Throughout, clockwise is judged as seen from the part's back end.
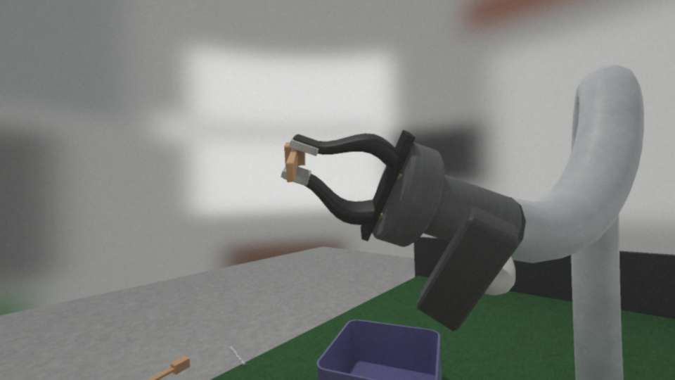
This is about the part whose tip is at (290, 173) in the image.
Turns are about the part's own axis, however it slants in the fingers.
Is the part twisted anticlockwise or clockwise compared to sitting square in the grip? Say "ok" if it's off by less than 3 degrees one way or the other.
clockwise

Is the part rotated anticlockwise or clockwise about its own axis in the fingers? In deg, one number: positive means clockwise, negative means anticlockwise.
19
